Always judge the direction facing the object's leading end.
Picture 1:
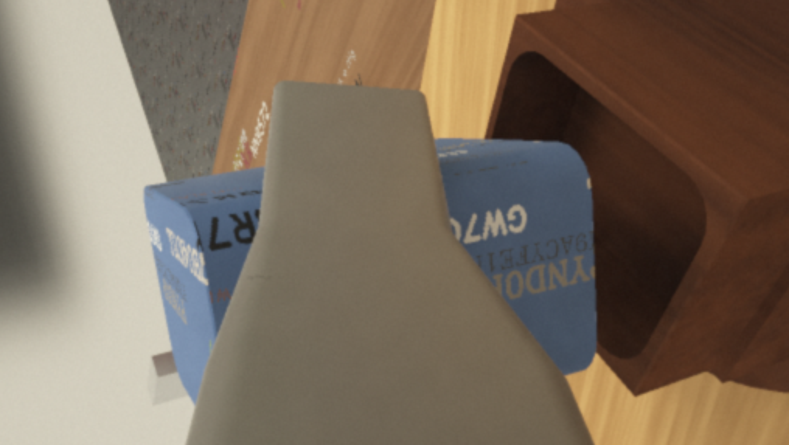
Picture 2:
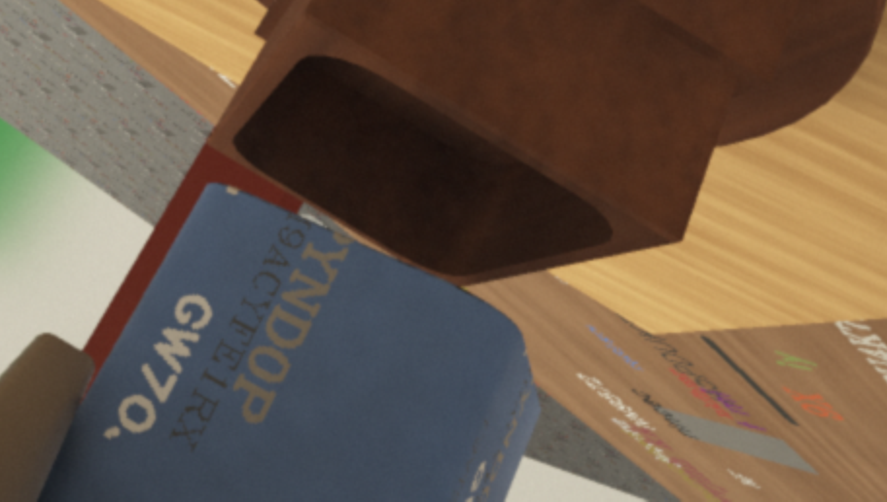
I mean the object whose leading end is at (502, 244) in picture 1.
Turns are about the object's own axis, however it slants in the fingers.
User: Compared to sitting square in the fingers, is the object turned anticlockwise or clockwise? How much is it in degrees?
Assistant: Clockwise, 31°
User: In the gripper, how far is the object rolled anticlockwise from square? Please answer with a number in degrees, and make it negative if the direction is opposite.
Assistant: -31
